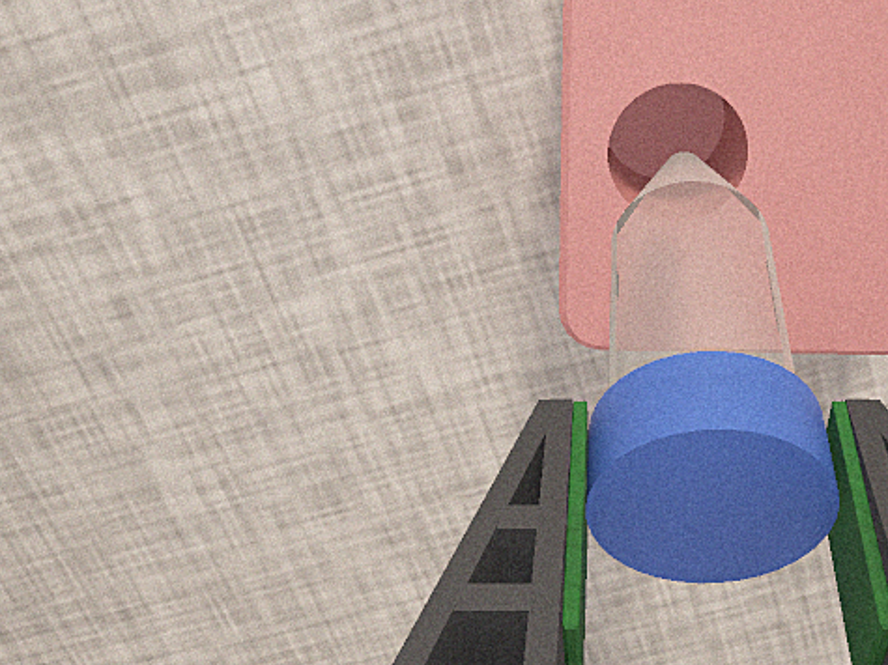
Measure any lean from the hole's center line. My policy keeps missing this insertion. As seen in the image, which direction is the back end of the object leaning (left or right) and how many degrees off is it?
Left, 2 degrees
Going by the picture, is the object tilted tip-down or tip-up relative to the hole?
tip-up
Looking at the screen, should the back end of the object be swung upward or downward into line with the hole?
upward
